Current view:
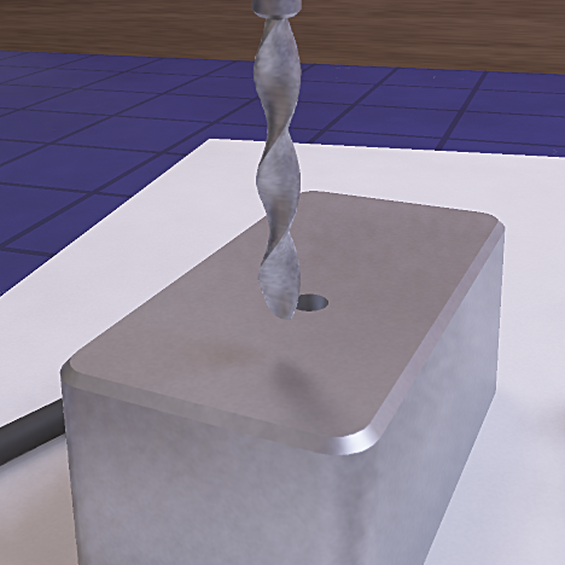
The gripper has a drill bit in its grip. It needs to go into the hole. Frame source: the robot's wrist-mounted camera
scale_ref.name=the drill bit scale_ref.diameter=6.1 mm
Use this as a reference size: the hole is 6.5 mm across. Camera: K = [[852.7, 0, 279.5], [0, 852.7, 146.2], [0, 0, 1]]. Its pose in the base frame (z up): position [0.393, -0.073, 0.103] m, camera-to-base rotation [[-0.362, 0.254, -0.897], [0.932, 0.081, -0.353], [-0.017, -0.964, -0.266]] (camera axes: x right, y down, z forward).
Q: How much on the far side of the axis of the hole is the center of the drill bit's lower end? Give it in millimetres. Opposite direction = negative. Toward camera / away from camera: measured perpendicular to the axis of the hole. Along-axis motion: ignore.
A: -18.5
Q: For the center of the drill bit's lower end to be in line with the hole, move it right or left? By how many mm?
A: 4.6 mm right
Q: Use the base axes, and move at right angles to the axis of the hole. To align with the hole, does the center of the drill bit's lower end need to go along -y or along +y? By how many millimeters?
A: 2.2 mm -y
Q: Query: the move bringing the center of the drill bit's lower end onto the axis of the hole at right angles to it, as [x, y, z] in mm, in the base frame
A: [-18.9, -2.2, 0.0]
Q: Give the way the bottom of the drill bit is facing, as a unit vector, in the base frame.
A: [-0.14, -0.06, -0.99]
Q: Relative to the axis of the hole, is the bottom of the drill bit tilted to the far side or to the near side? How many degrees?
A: 9° to the far side
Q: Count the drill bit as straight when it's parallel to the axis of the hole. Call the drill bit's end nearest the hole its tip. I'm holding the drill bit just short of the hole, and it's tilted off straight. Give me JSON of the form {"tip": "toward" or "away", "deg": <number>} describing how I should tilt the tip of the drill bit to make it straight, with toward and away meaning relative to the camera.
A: {"tip": "toward", "deg": 9}
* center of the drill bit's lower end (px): (279, 308)
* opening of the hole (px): (309, 302)
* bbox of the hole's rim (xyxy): [289, 294, 328, 311]
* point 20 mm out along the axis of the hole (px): (308, 188)
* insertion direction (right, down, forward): [0.02, 0.96, 0.27]
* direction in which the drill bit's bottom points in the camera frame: [0.01, 0.91, 0.41]
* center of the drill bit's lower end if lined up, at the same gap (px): (308, 258)
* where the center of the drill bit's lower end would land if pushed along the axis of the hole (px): (280, 358)
